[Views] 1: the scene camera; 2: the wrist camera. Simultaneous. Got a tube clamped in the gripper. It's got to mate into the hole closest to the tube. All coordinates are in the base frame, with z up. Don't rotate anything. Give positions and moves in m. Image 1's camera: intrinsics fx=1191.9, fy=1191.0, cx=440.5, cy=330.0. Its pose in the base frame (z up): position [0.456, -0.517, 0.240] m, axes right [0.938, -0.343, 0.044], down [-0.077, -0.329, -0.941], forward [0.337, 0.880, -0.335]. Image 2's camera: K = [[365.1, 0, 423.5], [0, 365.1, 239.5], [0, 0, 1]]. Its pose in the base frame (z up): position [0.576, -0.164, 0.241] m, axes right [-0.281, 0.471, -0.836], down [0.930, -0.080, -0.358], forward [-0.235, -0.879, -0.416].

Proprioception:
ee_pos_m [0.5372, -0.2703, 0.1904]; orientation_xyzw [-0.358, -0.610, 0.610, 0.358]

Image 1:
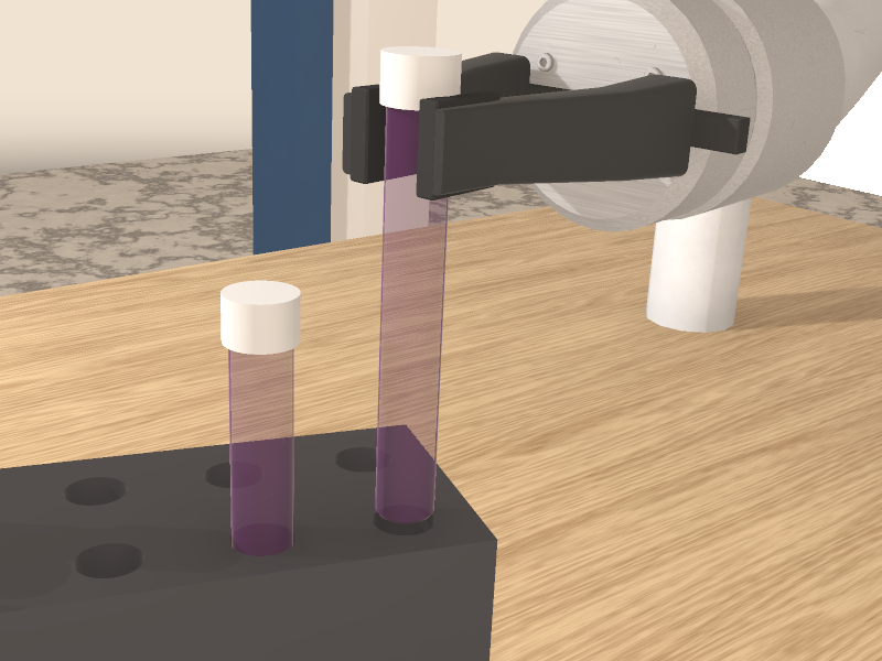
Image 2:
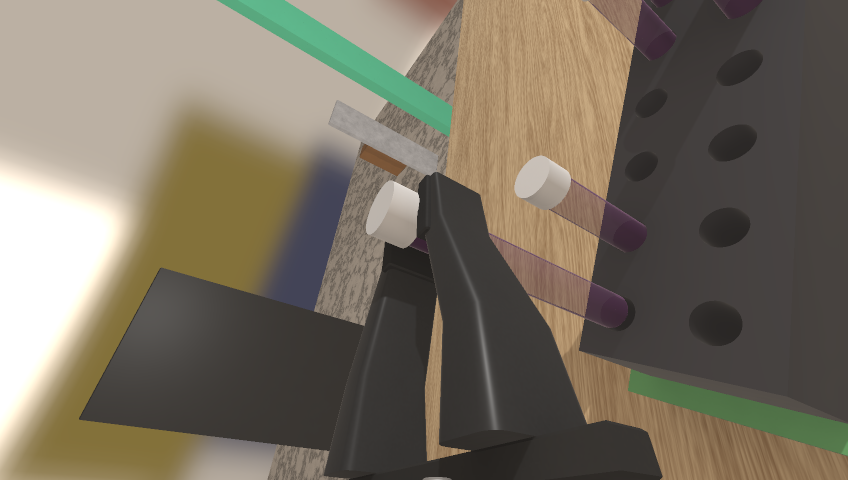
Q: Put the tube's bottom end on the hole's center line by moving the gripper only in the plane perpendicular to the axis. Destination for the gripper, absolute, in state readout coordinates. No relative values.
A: [0.5371, -0.2701, 0.1904]
